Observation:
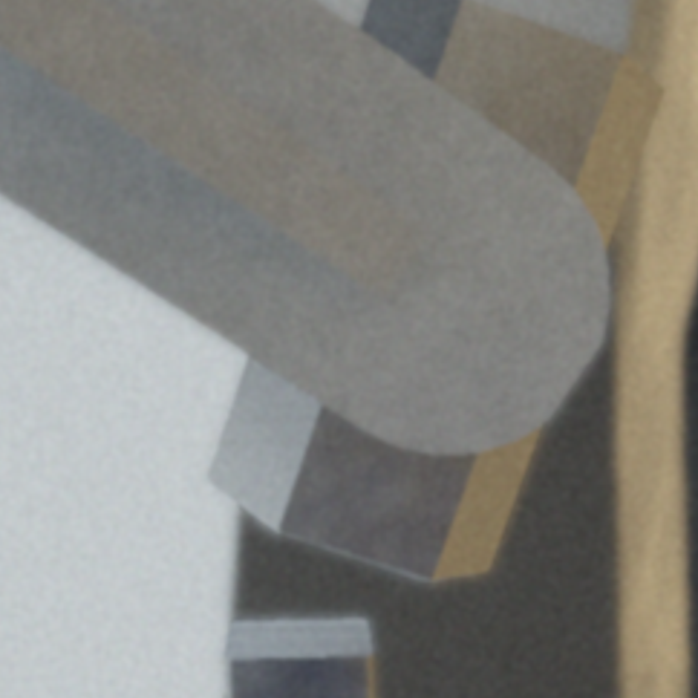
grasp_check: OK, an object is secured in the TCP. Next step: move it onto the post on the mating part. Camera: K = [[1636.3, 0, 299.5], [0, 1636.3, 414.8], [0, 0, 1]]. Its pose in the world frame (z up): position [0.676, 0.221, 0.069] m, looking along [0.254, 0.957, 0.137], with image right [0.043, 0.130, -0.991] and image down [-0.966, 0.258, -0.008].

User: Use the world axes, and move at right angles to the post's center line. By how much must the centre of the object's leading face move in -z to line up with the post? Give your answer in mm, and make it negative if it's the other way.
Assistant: -1.8
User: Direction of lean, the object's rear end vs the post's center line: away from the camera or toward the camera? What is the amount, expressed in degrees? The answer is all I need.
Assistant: 0.2 degrees toward
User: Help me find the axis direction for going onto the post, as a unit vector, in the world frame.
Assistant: [-0.92, 0.38, -0.01]
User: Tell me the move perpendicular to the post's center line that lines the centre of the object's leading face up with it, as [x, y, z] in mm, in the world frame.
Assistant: [-1.3, -3.2, 1.8]
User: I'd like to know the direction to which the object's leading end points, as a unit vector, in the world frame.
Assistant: [-0.89, 0.32, 0.33]
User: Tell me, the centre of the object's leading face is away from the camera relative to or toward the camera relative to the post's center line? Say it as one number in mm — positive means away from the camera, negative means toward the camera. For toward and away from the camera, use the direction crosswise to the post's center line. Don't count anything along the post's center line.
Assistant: 3.2
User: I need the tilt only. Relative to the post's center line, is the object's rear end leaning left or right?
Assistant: Right
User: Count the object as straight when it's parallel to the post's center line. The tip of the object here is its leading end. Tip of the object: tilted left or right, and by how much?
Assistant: Left by 20.1°
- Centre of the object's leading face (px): [346, 531]
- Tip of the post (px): [298, 637]
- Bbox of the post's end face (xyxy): [221, 617, 375, 659]
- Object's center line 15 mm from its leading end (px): [458, 212]
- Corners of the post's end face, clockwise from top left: [227, 620], [367, 617], [375, 655], [221, 659]
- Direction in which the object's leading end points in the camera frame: [-0.33, 0.94, 0.13]
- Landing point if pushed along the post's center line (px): [347, 617]
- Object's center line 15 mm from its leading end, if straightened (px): [340, 193]
